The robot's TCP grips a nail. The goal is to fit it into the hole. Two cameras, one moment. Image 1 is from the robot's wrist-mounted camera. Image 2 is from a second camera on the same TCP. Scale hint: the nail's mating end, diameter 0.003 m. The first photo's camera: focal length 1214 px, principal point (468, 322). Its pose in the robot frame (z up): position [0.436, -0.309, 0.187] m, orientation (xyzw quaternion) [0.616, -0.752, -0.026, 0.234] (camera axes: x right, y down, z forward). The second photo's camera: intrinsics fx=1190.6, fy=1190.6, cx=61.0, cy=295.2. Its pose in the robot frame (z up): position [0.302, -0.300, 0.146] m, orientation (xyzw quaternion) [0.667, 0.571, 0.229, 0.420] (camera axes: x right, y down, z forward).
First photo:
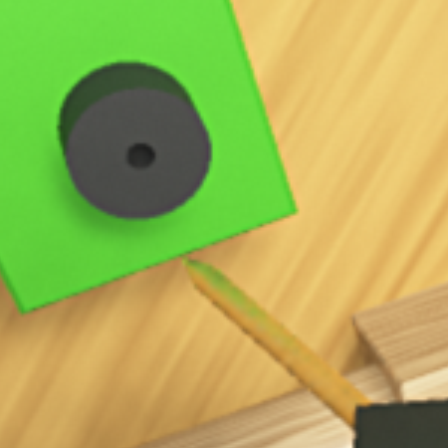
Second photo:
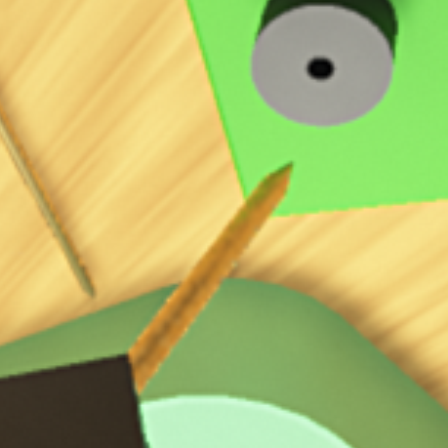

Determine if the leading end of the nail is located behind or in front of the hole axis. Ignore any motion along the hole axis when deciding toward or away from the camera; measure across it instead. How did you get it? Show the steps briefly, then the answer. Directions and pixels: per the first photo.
The first photo: leading end at (184, 259), hole at (140, 156)
The second photo: leading end at (292, 163), hole at (320, 68)
Let g be the gap along the axis, d the offset away from the first photo's camera, and s the offset to the right in the first photo
s ≈ 0.3 mm
In the first photo it looks 11.3 mm out along the axis: 0.43 g + 0.9 d = 11.3
In the second photo it looks 9.9 mm out along the axis: 0.54 g - 0.79 d + 0.29 s = 9.9
Solving: g = 21.5 mm, d = 2.3 mm
Answer: behind
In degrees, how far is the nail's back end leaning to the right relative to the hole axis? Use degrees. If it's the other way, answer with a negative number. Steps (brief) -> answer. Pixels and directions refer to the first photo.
Leading end at (184, 259)
30 mm back along its center line: (347, 402)
If it were straight, that would be at (252, 428)
The difference has a component of 99.4 px to the right
At about 11.75 px/mm, that's 99.4 / 11.75 = 8.5 mm
Its back end leans asin(8.5 / 30) = 16° that way, so its leading end points to the left
Answer: 16
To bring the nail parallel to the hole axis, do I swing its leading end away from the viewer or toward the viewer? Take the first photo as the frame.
away
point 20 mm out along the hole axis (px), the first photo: (172, 235)
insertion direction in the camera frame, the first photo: [-0.37, -0.52, 0.77]
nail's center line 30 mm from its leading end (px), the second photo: (154, 345)
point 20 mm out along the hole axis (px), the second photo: (300, 170)
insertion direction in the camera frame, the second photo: [0.25, -0.67, 0.69]
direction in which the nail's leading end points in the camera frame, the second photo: [0.52, -0.61, 0.60]
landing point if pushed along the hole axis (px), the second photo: (314, 52)
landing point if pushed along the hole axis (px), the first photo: (149, 171)
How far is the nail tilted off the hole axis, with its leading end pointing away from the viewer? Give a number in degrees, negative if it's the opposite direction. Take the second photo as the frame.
-2
